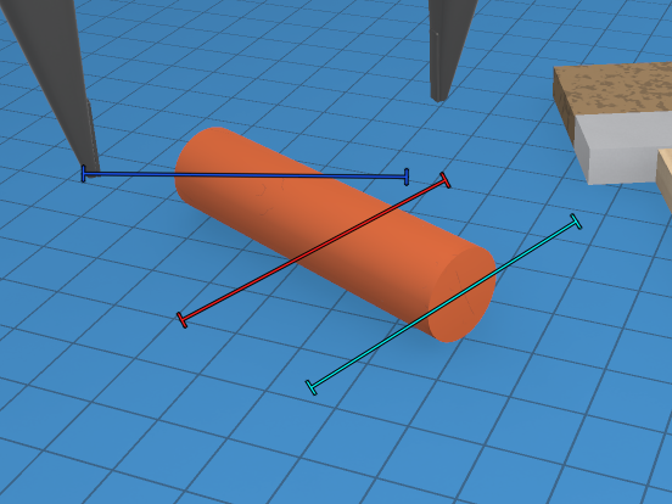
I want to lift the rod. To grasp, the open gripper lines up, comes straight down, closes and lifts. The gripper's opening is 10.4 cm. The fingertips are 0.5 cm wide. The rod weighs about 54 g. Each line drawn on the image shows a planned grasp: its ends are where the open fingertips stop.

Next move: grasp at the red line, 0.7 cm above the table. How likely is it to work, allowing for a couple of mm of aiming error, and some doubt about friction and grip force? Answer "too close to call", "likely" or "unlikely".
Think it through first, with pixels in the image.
Open fingertips: (181, 320) and (445, 180)
Way in: clear.
The fingers overlap it by 1.9 cm from their tips.
Width at the pads: 2.6 cm
Once gripped, the pads press on it head-on.
Weight: about 54 g
Center of mass: (324, 225), 0.1 cm horizontally from the middle of where it's gripped
The pads can hold that.
Answer: likely
